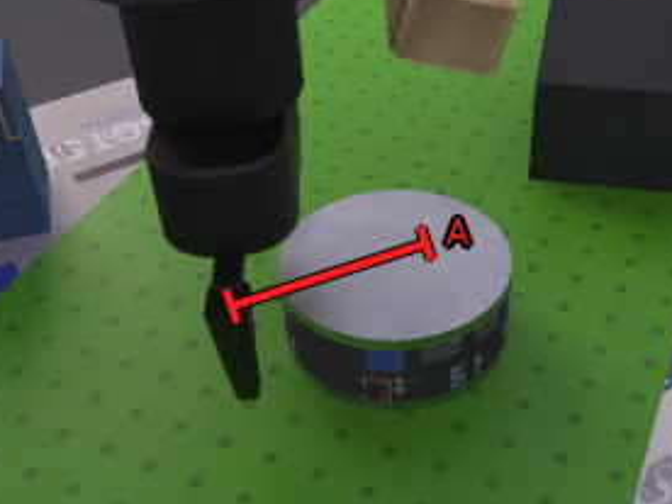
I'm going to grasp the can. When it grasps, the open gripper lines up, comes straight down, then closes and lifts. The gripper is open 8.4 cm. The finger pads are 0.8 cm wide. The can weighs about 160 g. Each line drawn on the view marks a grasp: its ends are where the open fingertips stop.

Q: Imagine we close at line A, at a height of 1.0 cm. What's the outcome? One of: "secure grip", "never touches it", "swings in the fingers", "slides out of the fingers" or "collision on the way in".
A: collision on the way in
